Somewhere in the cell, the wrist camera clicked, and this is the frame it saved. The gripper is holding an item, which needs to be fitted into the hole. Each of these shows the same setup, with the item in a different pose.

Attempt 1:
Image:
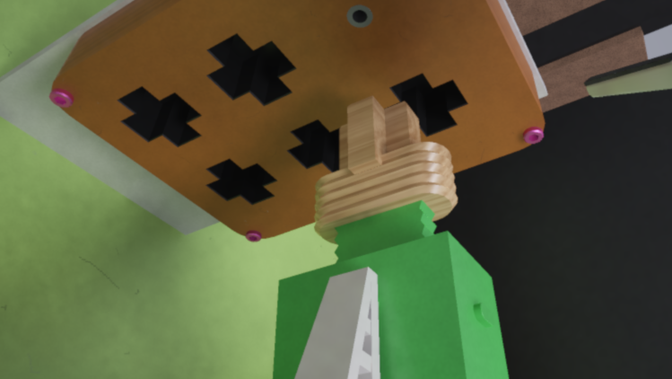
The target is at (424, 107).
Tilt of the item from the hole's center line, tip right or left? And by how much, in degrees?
Left, 3 degrees

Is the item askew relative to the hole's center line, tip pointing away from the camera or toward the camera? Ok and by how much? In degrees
Toward, 5 degrees

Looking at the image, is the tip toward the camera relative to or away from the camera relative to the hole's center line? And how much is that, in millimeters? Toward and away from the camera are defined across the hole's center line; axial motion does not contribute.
Toward, 9.7 mm

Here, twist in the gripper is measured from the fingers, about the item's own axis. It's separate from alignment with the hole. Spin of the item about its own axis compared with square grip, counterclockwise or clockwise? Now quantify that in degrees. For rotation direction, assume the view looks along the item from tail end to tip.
0 degrees

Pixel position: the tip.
(378, 121)

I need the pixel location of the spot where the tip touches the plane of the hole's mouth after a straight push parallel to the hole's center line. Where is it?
(379, 83)

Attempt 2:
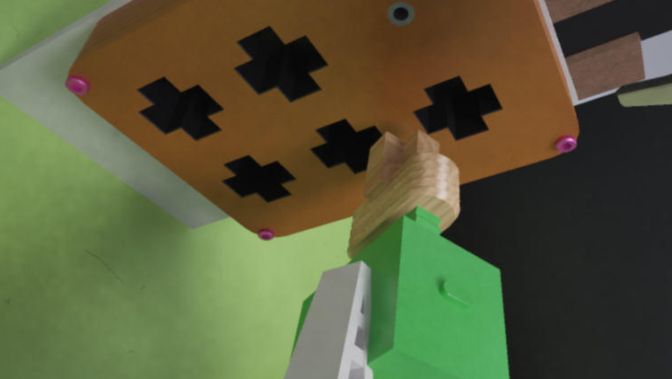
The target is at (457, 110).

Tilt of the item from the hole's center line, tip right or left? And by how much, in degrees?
Right, 3 degrees

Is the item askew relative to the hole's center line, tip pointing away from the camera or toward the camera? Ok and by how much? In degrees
Away, 8 degrees

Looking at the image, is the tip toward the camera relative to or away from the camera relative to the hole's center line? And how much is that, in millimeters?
Away, 6.8 mm

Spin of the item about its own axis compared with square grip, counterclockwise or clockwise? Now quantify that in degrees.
Counterclockwise, 26 degrees

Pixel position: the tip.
(406, 155)

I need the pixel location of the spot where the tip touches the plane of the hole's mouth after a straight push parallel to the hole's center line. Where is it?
(406, 128)

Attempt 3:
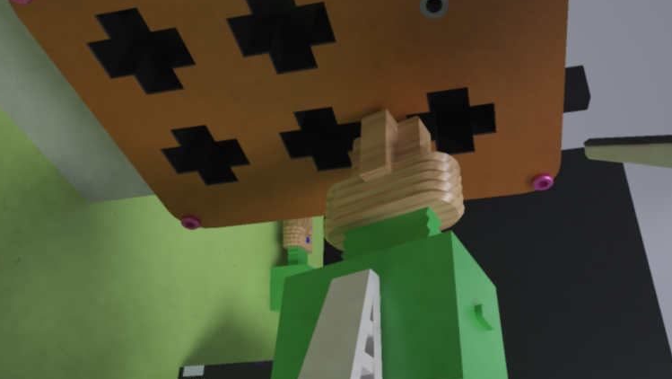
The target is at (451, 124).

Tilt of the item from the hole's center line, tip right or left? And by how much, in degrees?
Left, 1 degree

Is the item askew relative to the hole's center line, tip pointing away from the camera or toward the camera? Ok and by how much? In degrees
Toward, 3 degrees

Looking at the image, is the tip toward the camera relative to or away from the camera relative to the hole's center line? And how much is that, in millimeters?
Away, 2.8 mm

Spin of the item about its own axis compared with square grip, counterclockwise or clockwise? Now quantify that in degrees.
0 degrees

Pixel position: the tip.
(391, 135)

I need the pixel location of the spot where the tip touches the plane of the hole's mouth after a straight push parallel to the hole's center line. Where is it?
(391, 133)

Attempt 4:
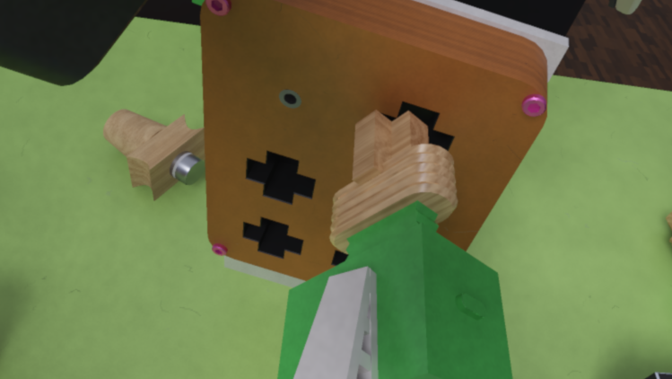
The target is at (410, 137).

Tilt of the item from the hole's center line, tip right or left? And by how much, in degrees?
Left, 12 degrees

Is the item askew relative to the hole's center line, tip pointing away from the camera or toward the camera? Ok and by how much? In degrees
Toward, 2 degrees

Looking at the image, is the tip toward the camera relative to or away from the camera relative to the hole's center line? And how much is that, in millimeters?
Toward, 4.0 mm

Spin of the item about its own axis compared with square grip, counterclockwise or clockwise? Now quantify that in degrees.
Counterclockwise, 15 degrees

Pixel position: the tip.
(390, 134)

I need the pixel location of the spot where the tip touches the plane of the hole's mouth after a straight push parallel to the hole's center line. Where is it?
(394, 122)

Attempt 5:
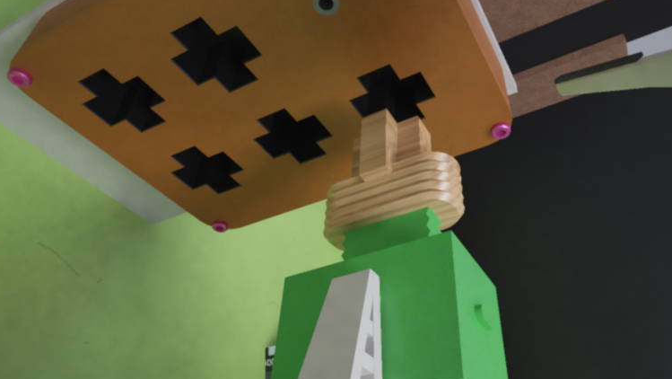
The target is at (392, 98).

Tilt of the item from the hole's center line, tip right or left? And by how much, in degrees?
0 degrees

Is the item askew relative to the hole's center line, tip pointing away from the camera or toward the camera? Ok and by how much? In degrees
0 degrees

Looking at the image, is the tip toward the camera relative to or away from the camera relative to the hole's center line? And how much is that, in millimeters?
Toward, 1.1 mm

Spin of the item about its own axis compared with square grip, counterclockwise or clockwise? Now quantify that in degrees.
0 degrees

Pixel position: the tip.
(391, 135)

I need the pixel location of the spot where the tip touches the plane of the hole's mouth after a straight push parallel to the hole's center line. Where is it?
(391, 96)

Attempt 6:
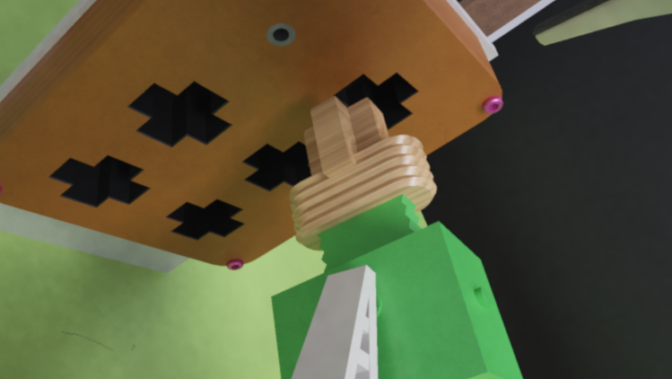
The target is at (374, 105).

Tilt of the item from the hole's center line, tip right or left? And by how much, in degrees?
Left, 1 degree

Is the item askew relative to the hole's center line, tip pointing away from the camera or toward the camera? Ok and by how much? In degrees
Toward, 1 degree

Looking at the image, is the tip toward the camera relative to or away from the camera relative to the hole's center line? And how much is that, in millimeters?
Toward, 5.3 mm

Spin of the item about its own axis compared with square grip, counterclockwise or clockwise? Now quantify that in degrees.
Counterclockwise, 1 degree

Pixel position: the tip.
(342, 120)

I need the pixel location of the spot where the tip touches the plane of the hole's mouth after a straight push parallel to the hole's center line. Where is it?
(337, 100)

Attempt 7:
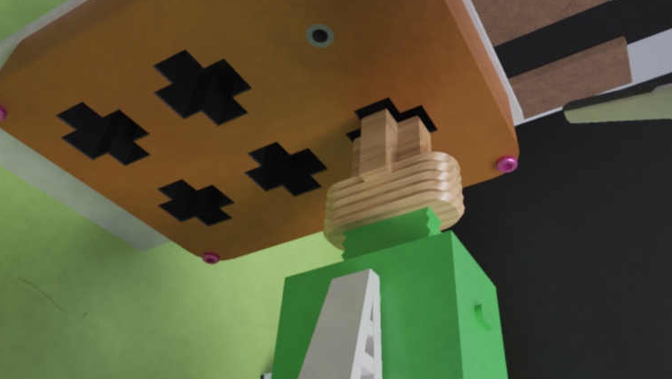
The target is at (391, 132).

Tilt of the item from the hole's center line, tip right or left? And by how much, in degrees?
0 degrees

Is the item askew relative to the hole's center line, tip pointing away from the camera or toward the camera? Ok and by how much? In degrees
0 degrees

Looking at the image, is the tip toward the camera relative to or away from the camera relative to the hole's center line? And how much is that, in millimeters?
0.0 mm

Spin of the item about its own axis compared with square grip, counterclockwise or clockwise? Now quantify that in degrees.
0 degrees

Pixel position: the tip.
(391, 135)

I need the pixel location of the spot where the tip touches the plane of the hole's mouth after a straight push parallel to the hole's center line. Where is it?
(391, 132)

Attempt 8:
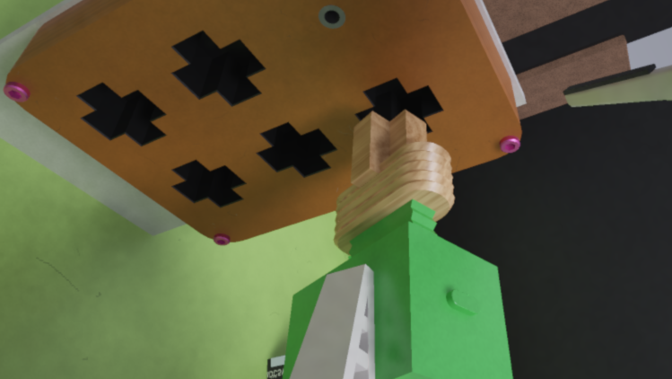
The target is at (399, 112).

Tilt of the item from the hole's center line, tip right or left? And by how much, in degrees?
0 degrees

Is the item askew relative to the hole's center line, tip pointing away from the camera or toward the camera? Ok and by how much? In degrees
0 degrees

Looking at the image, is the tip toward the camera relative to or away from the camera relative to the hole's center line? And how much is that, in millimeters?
Toward, 1.1 mm

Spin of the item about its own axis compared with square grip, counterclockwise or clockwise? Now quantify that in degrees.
Counterclockwise, 21 degrees

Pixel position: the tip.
(390, 134)

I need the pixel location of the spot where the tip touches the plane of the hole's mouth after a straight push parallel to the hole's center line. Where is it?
(390, 109)
